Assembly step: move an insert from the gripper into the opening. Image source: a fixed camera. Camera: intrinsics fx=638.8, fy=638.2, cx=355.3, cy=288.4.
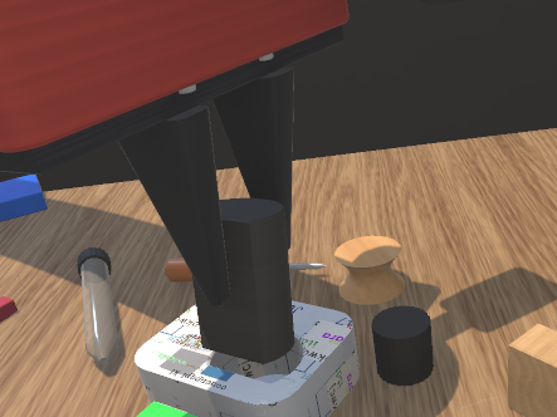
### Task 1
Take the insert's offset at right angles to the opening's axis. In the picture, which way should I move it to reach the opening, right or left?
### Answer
right
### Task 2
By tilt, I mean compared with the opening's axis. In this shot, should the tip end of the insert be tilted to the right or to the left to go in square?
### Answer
It should be tilted to the right.
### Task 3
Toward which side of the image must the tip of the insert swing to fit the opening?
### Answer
Right
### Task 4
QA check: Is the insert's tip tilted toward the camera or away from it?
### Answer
The tip is tilted 8° toward the camera.
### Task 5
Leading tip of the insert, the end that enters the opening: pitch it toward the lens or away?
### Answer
Away
